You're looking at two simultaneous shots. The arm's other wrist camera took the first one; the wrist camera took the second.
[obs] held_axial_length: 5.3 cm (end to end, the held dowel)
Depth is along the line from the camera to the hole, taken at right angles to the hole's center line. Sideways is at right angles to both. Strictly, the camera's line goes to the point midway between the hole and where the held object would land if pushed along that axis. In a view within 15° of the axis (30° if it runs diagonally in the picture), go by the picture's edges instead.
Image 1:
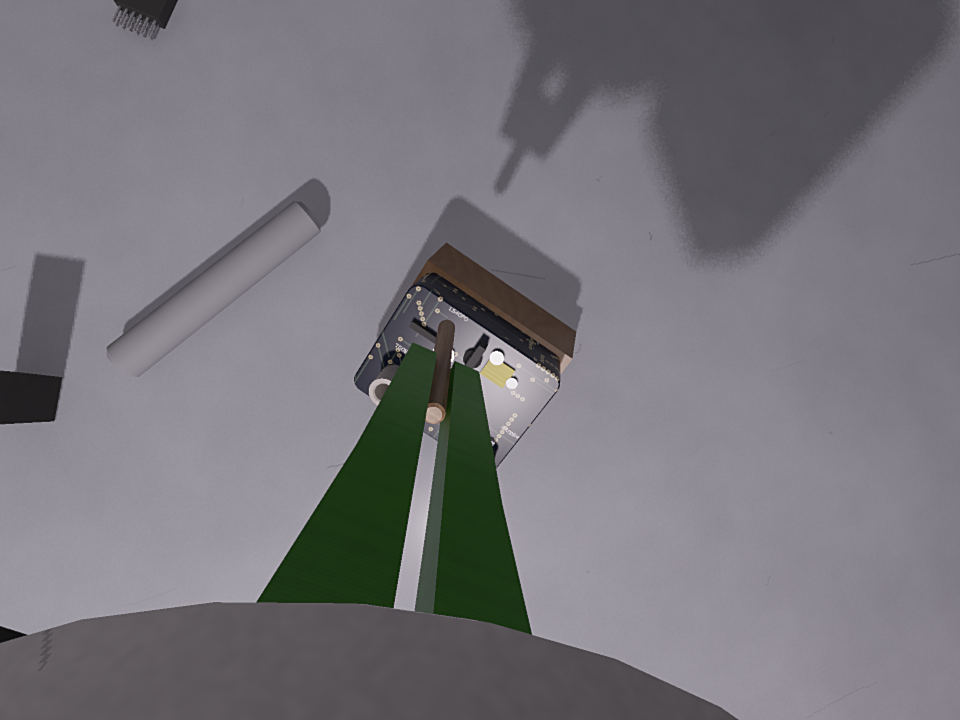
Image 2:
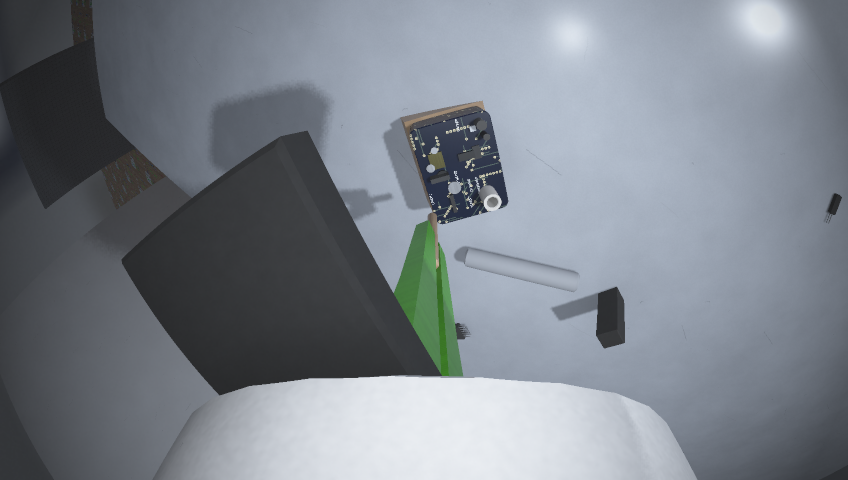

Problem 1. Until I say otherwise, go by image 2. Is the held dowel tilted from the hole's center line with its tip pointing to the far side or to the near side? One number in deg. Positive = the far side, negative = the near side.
8
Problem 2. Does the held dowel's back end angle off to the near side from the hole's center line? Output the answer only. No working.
yes
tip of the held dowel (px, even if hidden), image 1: x=446, y=326
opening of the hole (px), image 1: x=383, y=393
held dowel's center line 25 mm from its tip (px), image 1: x=441, y=361
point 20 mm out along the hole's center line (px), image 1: x=363, y=419
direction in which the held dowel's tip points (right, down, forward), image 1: [0.00, -0.38, 0.92]
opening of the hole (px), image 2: x=492, y=202
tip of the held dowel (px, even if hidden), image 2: x=432, y=216
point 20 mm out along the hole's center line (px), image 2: x=502, y=219
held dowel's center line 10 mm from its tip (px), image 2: x=432, y=223
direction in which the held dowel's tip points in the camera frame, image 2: [0.02, -0.38, 0.92]
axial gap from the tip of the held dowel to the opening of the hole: 6.9 mm
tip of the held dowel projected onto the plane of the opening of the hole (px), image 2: x=431, y=210
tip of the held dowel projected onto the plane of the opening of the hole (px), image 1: x=451, y=320
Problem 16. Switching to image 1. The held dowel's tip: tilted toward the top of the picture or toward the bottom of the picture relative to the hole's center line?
up
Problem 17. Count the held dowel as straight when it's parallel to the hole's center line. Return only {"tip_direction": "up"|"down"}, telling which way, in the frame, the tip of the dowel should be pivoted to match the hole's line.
{"tip_direction": "down"}
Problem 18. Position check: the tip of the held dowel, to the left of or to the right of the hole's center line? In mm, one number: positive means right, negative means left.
21.6
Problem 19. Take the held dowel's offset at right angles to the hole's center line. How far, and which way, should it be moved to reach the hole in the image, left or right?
21.6 mm left
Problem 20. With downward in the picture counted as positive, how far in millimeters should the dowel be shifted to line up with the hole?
+23.9 mm
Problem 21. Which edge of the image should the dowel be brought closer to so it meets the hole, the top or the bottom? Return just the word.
bottom
